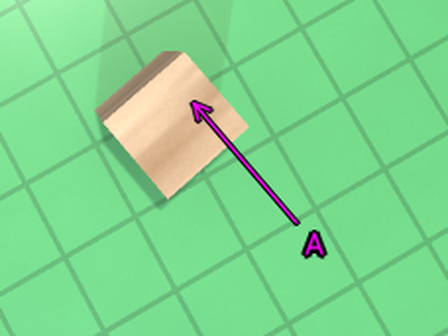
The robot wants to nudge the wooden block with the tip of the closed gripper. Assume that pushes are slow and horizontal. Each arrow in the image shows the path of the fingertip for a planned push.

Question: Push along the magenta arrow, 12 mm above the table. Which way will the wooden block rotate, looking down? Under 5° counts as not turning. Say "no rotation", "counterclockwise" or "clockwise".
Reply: counterclockwise
